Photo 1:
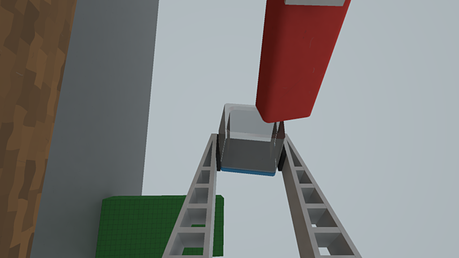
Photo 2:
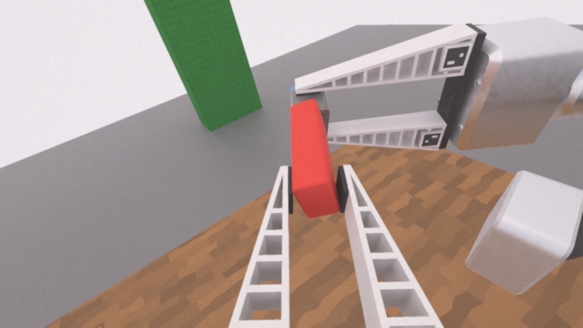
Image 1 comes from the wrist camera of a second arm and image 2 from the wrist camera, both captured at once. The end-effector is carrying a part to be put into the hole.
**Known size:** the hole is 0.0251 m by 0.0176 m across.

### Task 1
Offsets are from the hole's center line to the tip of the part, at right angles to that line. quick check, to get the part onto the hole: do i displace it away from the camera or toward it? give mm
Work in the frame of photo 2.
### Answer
away from the camera, 14.3 mm
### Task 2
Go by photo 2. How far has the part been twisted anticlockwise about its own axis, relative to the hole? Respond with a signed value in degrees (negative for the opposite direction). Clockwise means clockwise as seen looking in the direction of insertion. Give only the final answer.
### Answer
20
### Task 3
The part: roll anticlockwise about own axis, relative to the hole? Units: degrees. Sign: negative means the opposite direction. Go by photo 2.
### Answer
20
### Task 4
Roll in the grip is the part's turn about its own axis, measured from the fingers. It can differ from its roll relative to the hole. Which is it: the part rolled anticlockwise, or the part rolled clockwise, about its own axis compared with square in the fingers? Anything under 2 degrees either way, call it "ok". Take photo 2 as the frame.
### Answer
Anticlockwise
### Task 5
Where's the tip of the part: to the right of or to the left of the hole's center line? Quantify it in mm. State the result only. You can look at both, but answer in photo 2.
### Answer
0.2 mm left
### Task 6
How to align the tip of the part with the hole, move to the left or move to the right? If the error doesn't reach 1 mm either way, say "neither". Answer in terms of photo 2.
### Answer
neither
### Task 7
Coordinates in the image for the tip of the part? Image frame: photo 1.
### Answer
(281, 110)
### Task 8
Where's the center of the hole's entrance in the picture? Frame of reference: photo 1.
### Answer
(252, 119)
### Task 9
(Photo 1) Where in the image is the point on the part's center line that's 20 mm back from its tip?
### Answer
(289, 74)
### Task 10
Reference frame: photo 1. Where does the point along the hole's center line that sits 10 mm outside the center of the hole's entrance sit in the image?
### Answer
(253, 103)
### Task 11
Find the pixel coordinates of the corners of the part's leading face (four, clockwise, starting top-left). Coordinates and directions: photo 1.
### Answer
(256, 104), (295, 99), (309, 116), (265, 123)
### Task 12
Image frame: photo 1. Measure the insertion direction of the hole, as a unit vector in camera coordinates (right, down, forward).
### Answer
[0.00, 0.72, 0.69]
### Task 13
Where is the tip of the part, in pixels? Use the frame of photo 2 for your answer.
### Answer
(308, 117)
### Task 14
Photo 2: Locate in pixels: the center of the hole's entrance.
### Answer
(309, 130)
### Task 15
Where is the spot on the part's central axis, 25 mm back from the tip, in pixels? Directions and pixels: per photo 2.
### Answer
(310, 142)
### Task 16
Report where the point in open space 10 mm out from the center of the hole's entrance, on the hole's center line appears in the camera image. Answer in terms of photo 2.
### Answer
(310, 139)
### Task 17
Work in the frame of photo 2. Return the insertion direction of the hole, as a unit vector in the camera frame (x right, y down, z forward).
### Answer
[-0.02, -0.69, 0.72]
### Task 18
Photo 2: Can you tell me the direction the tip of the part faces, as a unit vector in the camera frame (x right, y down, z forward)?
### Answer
[-0.02, -0.69, 0.72]
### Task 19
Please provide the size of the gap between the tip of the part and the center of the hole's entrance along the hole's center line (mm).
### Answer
5.5
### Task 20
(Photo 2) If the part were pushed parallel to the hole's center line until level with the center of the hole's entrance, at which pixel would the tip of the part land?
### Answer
(307, 112)
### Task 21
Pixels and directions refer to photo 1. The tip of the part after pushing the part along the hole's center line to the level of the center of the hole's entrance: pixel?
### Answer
(279, 119)
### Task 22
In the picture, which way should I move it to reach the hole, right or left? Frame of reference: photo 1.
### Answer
left
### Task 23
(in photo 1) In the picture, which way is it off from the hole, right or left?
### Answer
right
